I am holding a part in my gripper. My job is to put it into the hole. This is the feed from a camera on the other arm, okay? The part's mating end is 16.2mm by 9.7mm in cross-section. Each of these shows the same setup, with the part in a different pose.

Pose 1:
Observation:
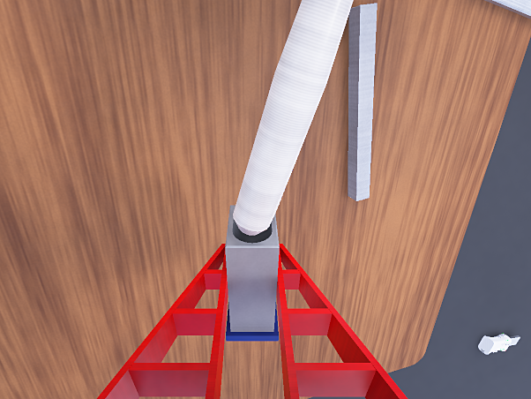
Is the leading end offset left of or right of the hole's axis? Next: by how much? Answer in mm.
0.3 mm left

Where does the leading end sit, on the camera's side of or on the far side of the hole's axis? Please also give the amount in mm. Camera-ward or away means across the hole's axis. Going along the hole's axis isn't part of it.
4.7 mm to the camera's side

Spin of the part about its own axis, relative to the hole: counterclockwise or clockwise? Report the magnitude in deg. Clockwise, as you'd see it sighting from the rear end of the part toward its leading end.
18 deg clockwise

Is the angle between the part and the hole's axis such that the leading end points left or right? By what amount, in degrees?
15 deg left

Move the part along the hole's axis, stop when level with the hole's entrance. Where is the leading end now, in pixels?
(251, 233)

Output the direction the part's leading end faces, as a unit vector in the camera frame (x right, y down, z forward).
[-0.27, 0.79, 0.56]

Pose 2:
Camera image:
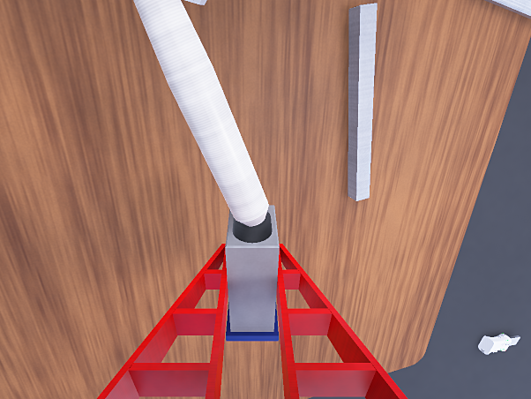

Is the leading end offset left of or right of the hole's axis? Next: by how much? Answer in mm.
0.4 mm right

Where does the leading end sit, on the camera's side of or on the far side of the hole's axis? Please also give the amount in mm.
1.8 mm to the camera's side

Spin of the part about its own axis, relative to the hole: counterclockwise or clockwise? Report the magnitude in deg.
12 deg counterclockwise

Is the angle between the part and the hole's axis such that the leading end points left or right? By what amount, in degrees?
21 deg right

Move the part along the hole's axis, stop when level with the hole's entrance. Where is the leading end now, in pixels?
(253, 227)

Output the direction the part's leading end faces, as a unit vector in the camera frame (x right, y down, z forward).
[0.35, 0.78, 0.51]

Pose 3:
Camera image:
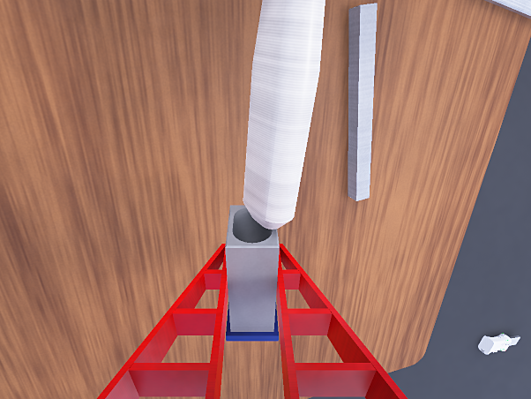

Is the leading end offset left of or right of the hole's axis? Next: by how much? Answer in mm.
4.0 mm right

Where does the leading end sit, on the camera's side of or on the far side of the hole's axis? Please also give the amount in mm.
2.2 mm to the camera's side

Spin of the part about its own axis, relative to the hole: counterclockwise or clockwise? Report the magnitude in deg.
36 deg counterclockwise

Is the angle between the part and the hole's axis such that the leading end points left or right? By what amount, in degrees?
4 deg left

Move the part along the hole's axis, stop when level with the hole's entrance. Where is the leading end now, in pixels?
(266, 228)

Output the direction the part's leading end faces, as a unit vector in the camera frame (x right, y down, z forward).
[-0.08, 0.85, 0.53]

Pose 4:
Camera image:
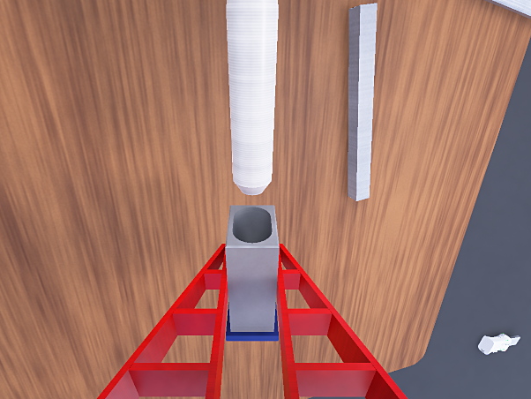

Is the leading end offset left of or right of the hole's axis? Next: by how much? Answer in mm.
0.0 mm

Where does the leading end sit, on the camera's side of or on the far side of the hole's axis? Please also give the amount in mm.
0.0 mm

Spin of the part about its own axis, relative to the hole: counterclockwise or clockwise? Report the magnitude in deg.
0 deg

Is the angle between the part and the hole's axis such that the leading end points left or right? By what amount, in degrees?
0 deg

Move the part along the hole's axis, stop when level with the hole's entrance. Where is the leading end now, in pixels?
(252, 223)

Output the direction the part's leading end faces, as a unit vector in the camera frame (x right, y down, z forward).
[0.00, 0.83, 0.55]

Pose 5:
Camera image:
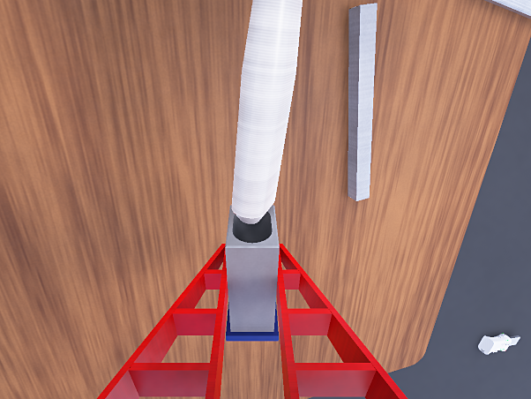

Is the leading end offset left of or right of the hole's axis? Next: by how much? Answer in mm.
0.1 mm right

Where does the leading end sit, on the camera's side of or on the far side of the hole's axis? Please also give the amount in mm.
2.0 mm to the far side

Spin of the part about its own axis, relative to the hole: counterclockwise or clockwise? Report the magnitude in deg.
24 deg clockwise

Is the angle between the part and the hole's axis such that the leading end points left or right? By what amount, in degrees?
6 deg left

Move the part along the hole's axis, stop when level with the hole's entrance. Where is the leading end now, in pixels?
(252, 219)

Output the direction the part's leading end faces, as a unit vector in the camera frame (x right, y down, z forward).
[-0.10, 0.83, 0.54]

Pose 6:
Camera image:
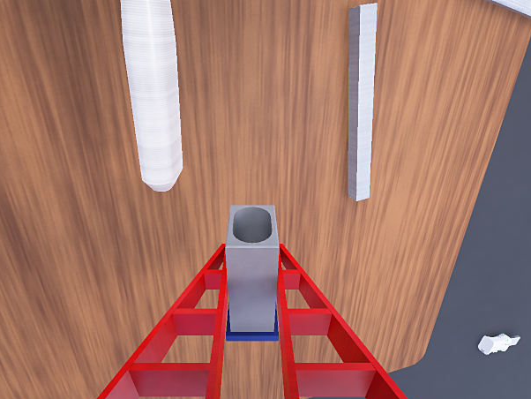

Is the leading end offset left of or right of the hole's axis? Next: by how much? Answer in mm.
24.7 mm left

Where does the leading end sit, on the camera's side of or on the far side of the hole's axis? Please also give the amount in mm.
16.4 mm to the far side

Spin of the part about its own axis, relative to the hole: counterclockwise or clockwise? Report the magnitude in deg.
6 deg clockwise

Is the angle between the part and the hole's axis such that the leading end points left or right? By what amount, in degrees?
4 deg left

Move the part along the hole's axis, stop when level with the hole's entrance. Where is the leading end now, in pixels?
(167, 201)

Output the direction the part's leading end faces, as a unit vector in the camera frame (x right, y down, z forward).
[-0.08, 0.83, 0.55]

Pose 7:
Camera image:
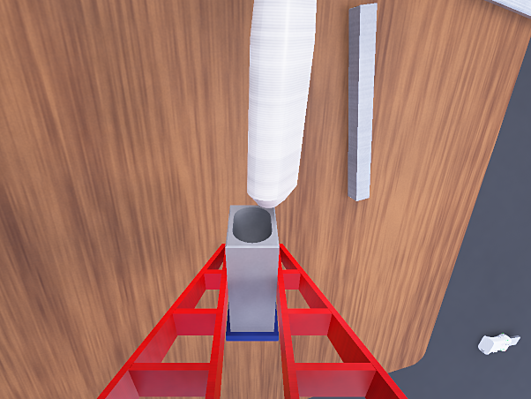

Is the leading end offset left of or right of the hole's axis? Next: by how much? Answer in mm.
5.3 mm right

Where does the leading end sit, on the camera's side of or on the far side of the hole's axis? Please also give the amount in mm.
0.7 mm to the far side

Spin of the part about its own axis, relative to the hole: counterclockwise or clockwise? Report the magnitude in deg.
38 deg clockwise

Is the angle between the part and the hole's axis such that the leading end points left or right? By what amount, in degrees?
2 deg left

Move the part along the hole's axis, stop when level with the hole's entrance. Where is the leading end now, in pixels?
(270, 222)

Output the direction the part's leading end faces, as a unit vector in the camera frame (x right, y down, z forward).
[-0.03, 0.83, 0.55]

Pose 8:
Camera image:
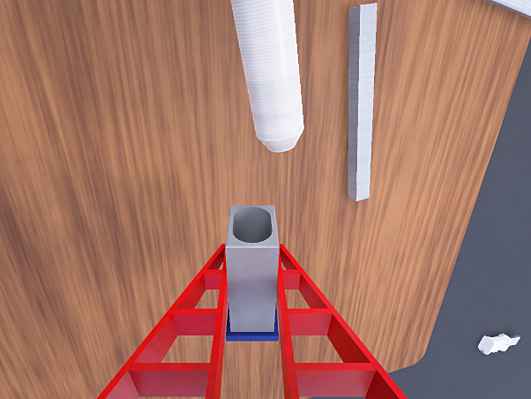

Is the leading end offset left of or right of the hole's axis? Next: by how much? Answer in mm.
6.6 mm right

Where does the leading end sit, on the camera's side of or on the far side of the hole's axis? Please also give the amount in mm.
6.8 mm to the camera's side

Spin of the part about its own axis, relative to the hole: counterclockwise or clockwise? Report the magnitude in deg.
0 deg

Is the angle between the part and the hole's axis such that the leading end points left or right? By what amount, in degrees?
10 deg right

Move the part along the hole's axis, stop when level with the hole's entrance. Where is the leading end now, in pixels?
(275, 238)

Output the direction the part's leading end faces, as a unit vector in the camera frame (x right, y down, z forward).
[0.19, 0.78, 0.60]
